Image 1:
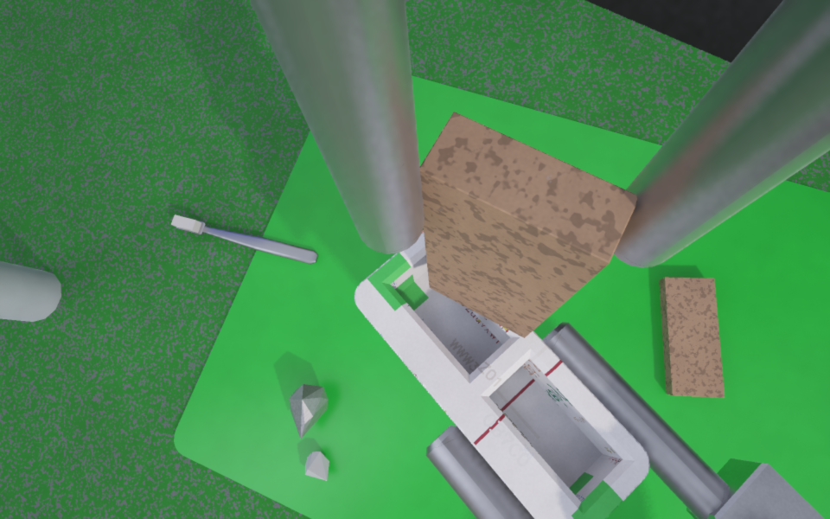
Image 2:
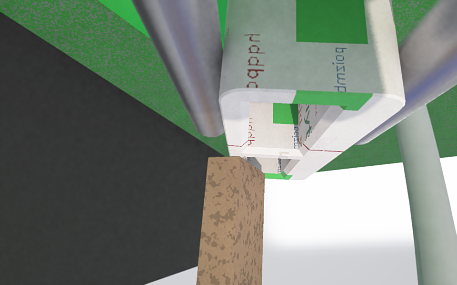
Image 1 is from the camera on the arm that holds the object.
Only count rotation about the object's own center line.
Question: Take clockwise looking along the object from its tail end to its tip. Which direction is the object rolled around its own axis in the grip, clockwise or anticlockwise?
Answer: clockwise

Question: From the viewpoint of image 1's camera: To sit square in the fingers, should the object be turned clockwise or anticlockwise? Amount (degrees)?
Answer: anticlockwise, 25.2 degrees
